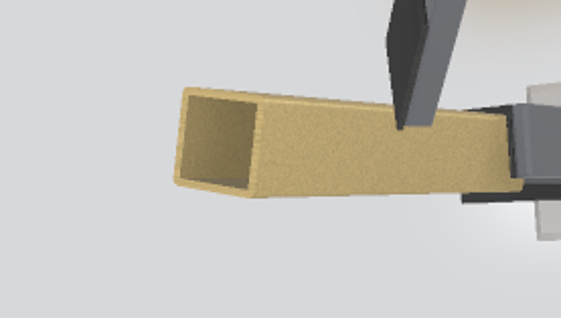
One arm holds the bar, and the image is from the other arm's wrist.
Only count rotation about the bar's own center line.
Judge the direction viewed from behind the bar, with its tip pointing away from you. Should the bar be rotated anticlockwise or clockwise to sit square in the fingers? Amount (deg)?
11.9° clockwise
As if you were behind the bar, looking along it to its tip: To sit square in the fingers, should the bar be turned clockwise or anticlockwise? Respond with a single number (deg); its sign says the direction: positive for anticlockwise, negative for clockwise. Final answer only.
-11.9
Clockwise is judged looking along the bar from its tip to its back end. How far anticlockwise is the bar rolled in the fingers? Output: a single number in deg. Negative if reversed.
-11.9
